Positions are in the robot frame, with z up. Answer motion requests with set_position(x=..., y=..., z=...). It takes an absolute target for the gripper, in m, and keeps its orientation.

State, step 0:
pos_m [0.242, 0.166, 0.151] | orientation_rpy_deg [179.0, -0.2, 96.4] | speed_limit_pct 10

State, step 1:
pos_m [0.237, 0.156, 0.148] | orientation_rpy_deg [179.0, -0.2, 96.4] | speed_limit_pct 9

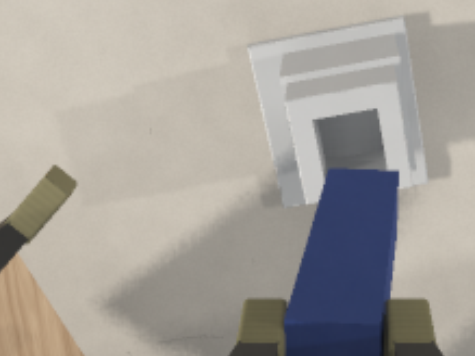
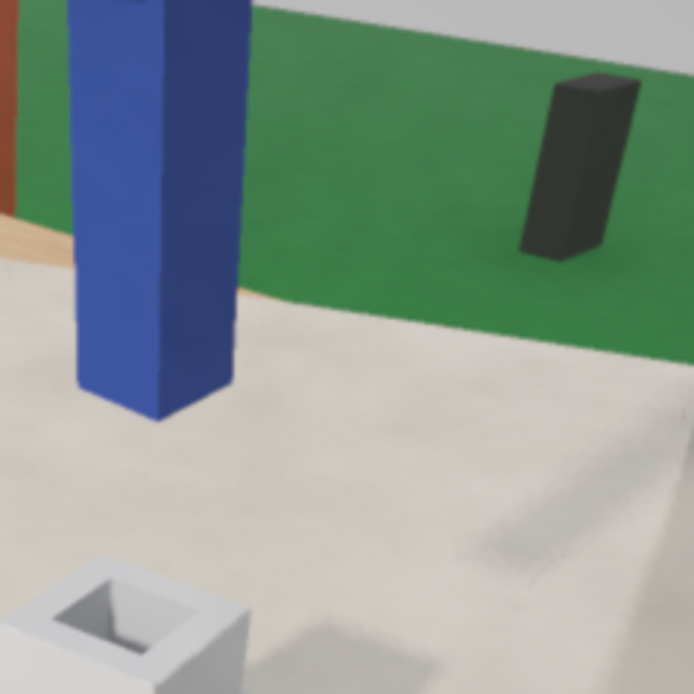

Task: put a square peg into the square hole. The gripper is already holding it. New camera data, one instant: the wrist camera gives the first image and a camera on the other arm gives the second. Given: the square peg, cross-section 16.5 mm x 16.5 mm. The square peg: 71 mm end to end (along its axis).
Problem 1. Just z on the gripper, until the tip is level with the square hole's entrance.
set_position(x=0.237, y=0.156, z=0.109)
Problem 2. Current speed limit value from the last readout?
9%
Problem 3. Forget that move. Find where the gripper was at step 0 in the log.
[0.242, 0.166, 0.151]
